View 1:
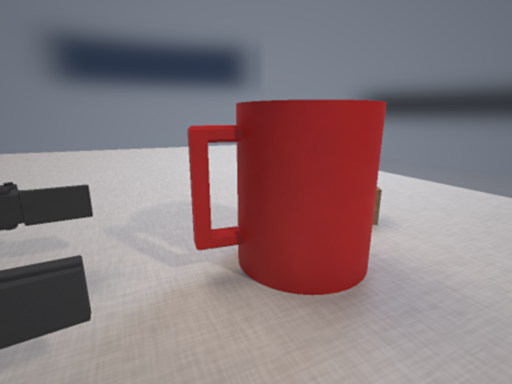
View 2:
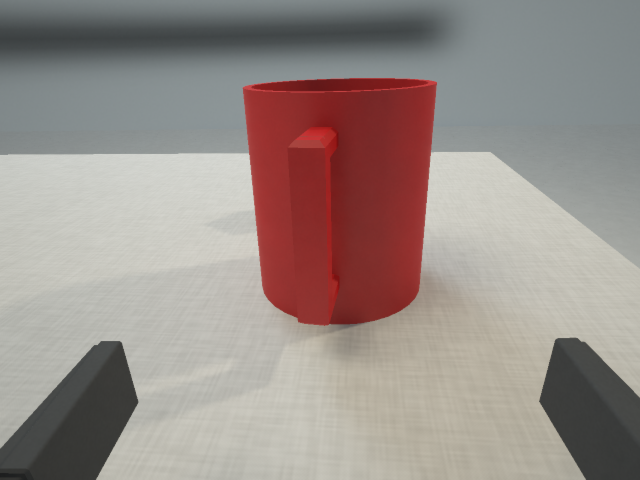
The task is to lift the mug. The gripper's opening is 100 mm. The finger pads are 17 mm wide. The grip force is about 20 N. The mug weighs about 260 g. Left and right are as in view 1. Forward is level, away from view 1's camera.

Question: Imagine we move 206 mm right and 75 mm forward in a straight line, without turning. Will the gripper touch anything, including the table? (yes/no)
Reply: yes
